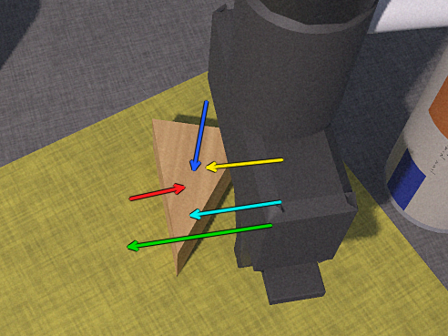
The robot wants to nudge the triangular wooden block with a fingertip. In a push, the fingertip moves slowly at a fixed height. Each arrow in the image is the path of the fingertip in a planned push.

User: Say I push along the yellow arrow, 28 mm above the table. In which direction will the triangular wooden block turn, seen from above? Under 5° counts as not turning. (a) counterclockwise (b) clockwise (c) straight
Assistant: a
